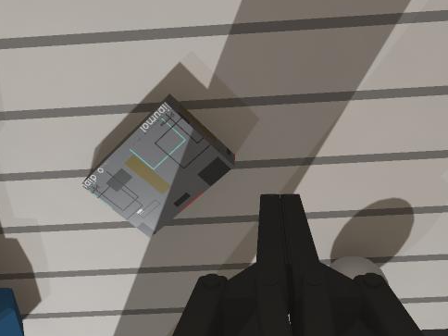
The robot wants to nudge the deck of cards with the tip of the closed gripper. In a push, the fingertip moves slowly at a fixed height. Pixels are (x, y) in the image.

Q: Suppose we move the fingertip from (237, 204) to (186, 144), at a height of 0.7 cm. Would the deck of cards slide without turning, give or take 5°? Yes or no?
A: No
